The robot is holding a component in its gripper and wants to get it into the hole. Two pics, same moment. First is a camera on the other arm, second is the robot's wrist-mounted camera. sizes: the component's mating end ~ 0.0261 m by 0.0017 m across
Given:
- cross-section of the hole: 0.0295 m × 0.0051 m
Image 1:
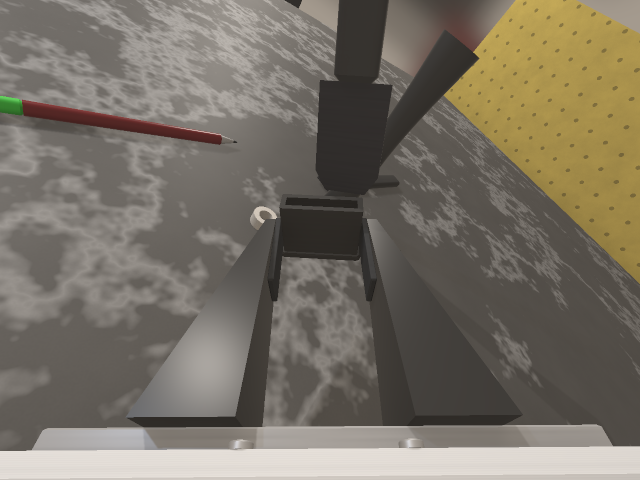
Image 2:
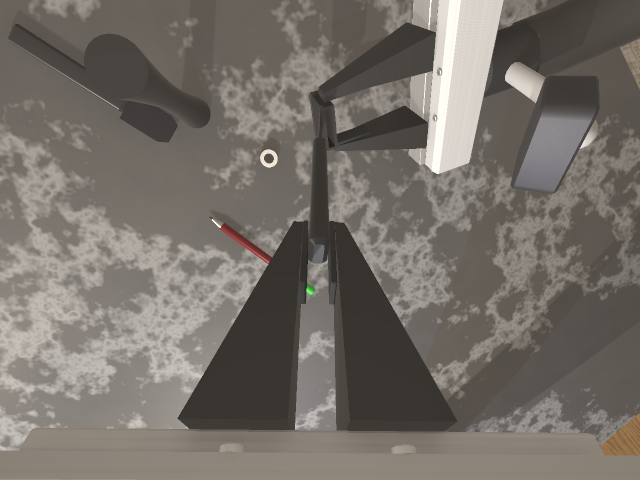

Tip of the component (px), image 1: (344, 191)
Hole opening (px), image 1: (321, 202)
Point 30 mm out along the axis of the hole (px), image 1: (322, 132)
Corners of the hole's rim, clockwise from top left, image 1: (286, 197), (357, 200), (357, 208), (285, 204)
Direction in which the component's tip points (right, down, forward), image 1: [-0.06, 0.87, 0.49]
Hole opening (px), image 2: (330, 129)
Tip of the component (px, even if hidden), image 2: (319, 119)
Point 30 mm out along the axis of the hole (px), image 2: (343, 148)
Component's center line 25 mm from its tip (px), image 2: (319, 136)
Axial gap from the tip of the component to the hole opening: 0.5 mm
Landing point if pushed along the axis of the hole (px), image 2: (319, 119)
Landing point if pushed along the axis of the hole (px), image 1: (344, 193)

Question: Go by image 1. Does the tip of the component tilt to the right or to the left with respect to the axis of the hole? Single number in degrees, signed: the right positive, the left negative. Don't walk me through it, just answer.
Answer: -2

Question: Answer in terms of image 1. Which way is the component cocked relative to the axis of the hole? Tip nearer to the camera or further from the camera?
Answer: Nearer

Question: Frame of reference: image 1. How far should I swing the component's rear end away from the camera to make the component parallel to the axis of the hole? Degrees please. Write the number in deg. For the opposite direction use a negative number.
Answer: -17

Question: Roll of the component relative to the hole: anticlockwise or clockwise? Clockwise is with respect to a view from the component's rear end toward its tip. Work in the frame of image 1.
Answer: Clockwise

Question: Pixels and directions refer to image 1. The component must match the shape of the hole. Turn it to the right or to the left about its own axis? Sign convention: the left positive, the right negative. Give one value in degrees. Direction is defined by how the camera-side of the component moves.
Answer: -12

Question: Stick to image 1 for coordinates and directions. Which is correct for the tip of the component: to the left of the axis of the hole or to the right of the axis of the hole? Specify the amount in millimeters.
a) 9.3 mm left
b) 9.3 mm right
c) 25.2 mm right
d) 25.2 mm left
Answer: b

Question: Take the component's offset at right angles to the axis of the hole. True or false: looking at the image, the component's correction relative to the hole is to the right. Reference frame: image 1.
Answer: False

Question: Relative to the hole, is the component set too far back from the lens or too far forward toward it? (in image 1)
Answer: Too far back from the lens, 7.3 mm.

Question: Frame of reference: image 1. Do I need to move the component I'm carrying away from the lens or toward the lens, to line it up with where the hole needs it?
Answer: I need to move it toward the lens.
